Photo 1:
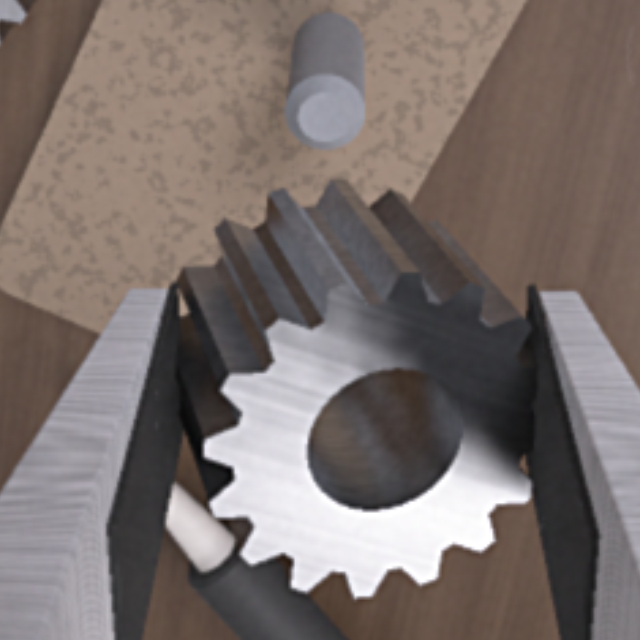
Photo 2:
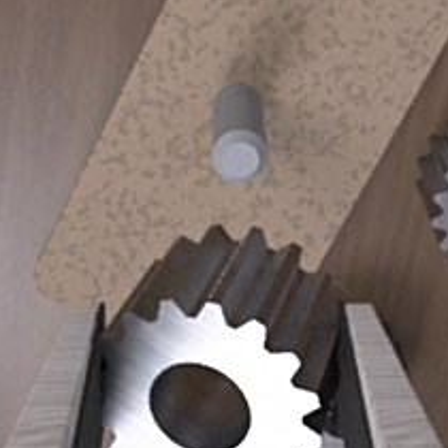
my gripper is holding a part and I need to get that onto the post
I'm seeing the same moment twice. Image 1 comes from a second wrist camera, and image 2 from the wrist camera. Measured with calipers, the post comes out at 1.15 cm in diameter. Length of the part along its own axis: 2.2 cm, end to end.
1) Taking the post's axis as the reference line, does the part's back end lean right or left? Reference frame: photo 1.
Right

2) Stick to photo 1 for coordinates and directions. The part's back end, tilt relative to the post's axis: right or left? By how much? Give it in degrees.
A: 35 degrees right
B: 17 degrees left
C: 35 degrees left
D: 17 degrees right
D

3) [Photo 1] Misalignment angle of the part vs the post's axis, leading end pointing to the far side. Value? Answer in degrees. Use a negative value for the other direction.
2

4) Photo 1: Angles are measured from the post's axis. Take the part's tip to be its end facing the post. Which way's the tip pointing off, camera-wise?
Away from the camera.

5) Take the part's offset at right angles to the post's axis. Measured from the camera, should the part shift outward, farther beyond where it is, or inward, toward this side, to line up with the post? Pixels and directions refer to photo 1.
Outward
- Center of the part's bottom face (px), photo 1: [319, 328]
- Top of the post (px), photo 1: [324, 117]
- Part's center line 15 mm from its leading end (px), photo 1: [362, 402]
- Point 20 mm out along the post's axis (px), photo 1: [321, 173]
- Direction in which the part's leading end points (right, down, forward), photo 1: [-0.24, -0.34, 0.91]
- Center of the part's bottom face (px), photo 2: [244, 322]
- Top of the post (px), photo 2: [240, 159]
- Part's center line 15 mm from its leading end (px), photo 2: [214, 379]
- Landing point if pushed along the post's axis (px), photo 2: [237, 163]
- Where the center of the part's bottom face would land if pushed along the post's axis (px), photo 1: [329, 112]
